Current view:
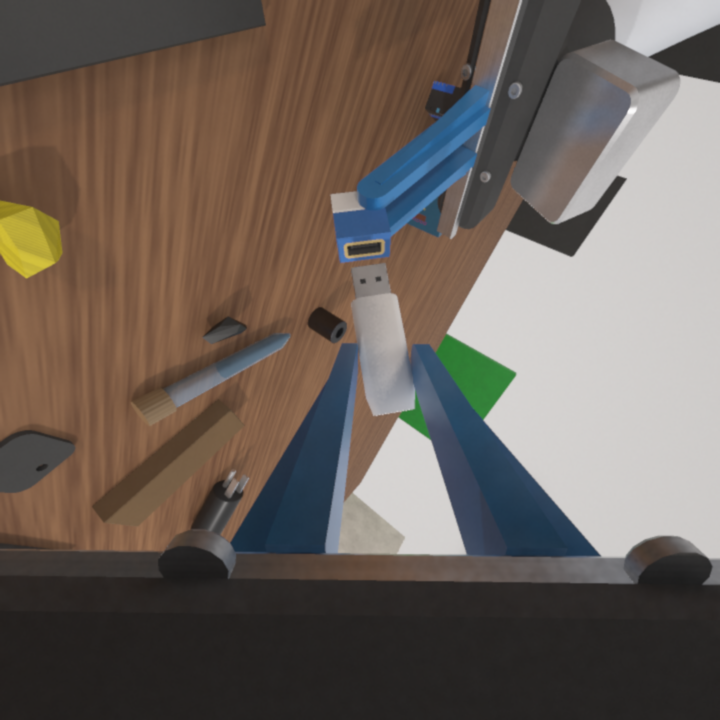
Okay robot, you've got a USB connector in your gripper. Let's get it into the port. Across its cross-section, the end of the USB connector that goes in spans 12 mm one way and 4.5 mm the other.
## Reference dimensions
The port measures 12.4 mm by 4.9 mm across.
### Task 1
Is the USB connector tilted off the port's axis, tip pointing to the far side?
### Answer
no

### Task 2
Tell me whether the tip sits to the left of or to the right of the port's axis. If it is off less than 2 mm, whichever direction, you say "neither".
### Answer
neither

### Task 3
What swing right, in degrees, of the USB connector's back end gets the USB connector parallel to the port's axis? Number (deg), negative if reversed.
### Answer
0

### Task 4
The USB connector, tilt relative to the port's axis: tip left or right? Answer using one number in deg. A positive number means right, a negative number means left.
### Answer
0

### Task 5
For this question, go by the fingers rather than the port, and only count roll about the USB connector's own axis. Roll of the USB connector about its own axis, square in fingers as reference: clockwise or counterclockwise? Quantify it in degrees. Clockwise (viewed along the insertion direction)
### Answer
1° clockwise

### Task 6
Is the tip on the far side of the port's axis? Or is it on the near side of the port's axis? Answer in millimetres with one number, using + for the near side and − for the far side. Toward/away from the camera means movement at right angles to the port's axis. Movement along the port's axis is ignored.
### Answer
0
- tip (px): [367, 268]
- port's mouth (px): [364, 248]
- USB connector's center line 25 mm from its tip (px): [380, 336]
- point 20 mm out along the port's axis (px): [372, 293]
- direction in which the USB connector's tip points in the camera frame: [-0.16, -0.97, 0.19]
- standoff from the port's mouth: 9 mm
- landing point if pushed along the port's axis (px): [364, 249]
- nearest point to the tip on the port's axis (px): [367, 268]
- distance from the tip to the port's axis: 0 mm
